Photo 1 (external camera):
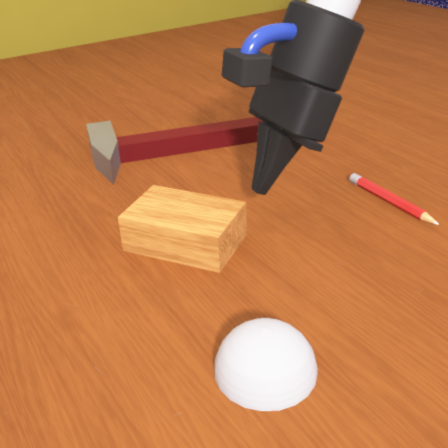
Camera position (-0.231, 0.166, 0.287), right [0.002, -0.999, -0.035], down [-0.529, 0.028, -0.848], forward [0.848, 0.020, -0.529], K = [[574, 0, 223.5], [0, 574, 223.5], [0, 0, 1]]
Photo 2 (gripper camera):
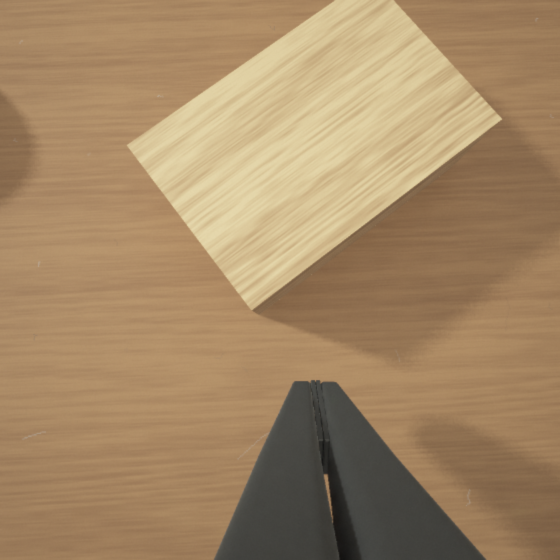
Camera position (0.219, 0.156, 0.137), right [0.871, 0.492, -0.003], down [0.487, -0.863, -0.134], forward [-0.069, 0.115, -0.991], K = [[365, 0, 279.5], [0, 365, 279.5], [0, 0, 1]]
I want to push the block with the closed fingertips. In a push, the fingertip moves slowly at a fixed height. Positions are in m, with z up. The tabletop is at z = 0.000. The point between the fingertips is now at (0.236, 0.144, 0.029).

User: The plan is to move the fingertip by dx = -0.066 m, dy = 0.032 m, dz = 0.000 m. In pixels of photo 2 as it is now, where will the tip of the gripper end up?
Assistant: (178, 192)

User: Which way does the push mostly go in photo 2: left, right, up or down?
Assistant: up

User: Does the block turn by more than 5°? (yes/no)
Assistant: yes

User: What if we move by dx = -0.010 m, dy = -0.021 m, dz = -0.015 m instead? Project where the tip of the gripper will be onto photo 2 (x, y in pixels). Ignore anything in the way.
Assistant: (251, 429)

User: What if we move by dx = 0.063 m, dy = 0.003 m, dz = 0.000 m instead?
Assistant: (518, 500)

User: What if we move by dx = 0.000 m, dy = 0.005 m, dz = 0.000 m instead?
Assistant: (323, 377)
